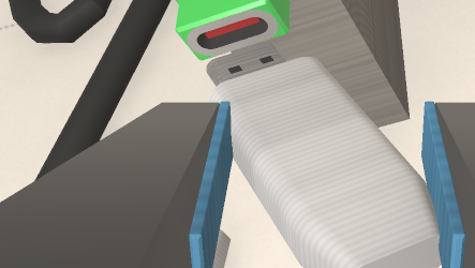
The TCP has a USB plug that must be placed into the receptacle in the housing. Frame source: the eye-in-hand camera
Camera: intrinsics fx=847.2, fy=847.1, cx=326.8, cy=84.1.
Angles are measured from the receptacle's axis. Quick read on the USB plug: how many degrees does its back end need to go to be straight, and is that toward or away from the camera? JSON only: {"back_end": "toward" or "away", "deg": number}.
{"back_end": "away", "deg": 17}

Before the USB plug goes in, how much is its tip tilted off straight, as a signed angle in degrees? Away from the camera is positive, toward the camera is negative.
+17°

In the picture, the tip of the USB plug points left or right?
left

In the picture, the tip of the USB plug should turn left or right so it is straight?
right

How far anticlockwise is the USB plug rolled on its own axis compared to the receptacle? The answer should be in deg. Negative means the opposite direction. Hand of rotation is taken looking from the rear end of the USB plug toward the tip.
-24

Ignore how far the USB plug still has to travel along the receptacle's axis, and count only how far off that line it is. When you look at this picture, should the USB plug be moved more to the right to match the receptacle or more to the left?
left

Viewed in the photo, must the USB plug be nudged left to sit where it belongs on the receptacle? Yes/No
Yes

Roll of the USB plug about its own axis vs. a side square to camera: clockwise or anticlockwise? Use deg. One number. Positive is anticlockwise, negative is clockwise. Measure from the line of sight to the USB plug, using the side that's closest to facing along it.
-24

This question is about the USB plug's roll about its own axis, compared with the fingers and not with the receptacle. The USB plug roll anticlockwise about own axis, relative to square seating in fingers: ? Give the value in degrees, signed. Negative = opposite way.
2

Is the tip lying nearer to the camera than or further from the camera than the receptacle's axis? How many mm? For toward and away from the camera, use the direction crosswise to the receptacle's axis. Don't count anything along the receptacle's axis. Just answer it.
1.1 mm further
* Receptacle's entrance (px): x=232, y=33
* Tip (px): x=240, y=58
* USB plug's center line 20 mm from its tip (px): x=320, y=164
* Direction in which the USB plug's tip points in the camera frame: [-0.45, -0.52, 0.72]
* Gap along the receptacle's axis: 2.7 mm
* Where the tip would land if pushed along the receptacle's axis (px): x=241, y=40
